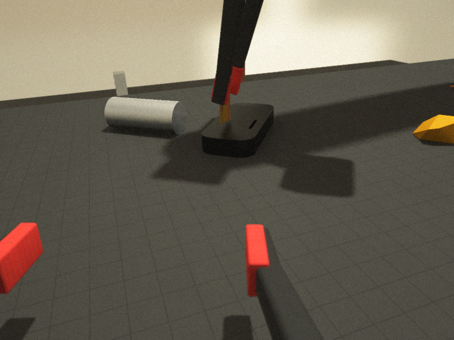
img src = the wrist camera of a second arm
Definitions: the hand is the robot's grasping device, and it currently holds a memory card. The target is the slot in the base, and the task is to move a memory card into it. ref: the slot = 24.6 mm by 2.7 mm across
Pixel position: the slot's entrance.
(253, 124)
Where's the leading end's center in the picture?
(225, 121)
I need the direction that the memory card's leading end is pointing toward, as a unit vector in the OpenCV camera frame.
[0.01, 0.96, 0.29]
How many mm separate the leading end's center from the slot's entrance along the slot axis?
4 mm
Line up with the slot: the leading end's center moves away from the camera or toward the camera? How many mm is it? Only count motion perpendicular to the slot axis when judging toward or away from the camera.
Can't tell exactly from this view: probably between 6 mm toward and 6 mm away. A closer look or another angle would help.
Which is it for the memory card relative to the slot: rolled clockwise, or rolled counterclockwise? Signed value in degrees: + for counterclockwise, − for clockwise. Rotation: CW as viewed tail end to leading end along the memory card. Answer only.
0
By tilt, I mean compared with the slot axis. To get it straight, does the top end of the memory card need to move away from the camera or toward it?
Toward
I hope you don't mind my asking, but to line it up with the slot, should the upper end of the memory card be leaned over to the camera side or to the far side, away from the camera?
Camera side
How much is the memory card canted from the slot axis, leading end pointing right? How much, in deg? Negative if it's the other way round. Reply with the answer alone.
-1
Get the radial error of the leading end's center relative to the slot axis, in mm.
25 mm
